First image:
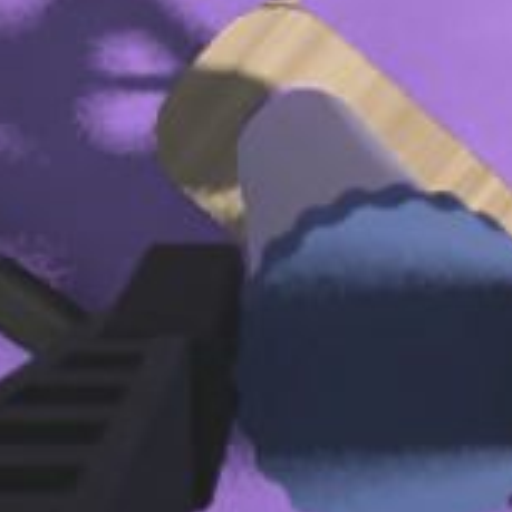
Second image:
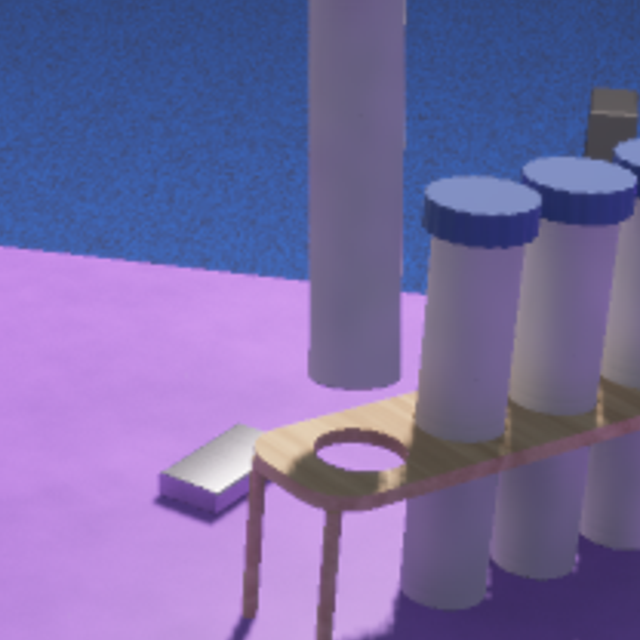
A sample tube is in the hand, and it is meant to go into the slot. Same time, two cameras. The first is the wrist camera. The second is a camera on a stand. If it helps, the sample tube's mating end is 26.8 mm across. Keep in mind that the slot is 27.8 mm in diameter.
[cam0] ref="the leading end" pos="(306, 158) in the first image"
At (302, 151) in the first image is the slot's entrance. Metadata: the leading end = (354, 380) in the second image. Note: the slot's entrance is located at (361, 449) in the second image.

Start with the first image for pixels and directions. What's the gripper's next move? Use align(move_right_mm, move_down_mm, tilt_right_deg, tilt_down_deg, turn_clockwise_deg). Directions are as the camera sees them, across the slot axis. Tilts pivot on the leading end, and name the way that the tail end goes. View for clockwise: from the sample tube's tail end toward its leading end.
align(-2.8, 3.9, -10, 5, 0)
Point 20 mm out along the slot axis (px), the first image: (292, 176)
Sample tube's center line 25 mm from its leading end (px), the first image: (316, 180)
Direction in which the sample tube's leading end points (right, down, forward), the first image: [-0.12, -0.04, 0.99]
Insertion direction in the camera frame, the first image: [0.05, -0.14, 0.99]
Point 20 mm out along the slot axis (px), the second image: (366, 388)
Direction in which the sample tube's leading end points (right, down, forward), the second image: [0.03, 0.98, 0.19]
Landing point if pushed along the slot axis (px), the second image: (349, 443)
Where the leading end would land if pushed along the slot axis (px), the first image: (315, 133)
